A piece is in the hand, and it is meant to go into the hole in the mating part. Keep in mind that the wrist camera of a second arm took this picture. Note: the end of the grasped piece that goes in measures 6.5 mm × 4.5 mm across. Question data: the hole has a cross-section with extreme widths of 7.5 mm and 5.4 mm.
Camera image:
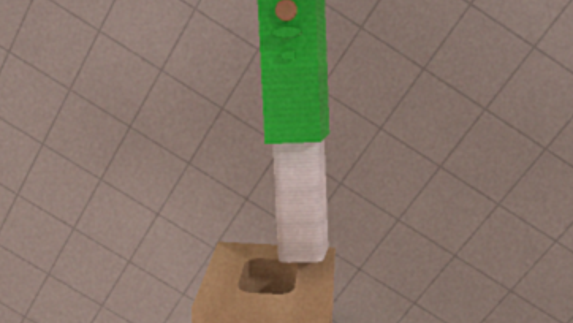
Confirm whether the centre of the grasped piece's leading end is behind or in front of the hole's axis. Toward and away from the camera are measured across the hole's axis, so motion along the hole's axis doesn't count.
behind
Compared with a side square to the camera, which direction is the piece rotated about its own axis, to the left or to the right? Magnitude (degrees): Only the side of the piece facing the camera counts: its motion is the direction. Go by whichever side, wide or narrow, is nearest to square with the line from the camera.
7.0° left
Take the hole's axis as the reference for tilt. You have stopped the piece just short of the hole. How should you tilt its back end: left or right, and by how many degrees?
Right, 3.5°
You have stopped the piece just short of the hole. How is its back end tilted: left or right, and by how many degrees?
Left, 3.5°
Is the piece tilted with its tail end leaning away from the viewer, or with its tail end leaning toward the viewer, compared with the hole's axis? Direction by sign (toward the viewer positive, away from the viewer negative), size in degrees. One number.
-12.9
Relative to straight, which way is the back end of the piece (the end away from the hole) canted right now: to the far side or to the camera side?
Far side
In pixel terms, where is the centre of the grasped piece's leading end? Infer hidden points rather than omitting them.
[303, 255]
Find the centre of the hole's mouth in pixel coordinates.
[268, 275]
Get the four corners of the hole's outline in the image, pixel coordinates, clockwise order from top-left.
[246, 257], [299, 260], [293, 295], [235, 291]
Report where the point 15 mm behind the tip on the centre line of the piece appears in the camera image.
[297, 103]
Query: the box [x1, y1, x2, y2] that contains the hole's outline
[235, 257, 299, 295]
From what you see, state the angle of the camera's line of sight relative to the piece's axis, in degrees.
77.3
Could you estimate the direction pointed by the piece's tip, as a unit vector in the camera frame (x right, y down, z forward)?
[0.05, 0.98, 0.19]
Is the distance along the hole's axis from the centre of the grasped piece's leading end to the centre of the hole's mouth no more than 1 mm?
yes
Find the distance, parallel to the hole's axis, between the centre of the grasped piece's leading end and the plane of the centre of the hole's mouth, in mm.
1 mm
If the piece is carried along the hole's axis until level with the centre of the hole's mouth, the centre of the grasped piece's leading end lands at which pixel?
[303, 263]
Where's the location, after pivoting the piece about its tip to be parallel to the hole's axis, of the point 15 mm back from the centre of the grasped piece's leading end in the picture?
[307, 108]
